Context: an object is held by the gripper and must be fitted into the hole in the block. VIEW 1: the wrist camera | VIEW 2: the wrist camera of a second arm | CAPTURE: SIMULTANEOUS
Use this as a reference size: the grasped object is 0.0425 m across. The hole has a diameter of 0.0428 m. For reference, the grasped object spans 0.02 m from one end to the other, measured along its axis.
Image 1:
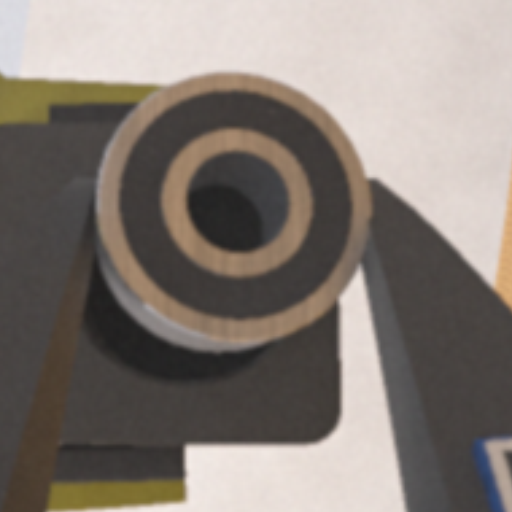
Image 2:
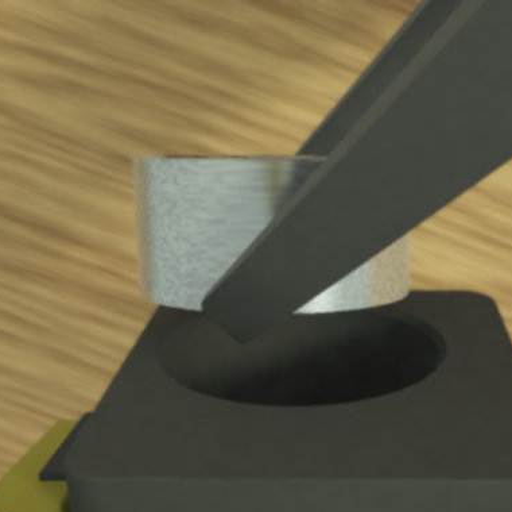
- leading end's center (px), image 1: [217, 229]
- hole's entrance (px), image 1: [185, 262]
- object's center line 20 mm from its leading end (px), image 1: [237, 201]
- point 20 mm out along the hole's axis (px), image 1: [179, 239]
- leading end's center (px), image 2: [275, 289]
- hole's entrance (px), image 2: [302, 344]
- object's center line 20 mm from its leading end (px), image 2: [273, 159]
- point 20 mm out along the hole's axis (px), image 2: [299, 218]
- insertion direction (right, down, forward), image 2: [0.01, 0.90, 0.43]
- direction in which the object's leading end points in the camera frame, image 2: [-0.01, 0.96, 0.28]
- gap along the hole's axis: 0.007 m
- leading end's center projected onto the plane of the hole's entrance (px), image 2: [276, 331]
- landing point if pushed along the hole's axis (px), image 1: [218, 237]
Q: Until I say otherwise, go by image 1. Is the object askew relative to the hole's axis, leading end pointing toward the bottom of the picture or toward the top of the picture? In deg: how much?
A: up, 1°
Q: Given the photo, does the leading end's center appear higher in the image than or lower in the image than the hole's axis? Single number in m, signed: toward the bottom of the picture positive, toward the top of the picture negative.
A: -0.005
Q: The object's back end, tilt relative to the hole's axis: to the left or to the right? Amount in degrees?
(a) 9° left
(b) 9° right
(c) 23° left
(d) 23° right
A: b
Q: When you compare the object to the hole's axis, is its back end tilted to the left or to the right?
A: right
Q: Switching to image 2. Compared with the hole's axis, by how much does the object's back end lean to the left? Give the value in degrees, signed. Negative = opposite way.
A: -1
